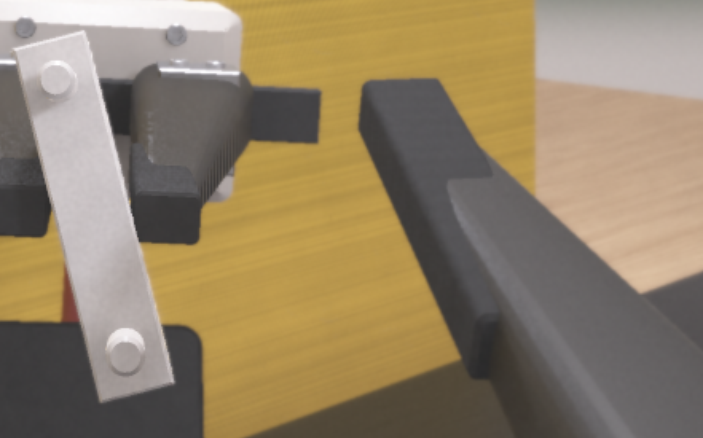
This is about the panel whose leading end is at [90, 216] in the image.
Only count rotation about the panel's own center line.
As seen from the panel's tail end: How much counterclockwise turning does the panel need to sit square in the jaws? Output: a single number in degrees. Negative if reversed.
17
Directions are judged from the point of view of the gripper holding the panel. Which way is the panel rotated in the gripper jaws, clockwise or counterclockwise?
clockwise
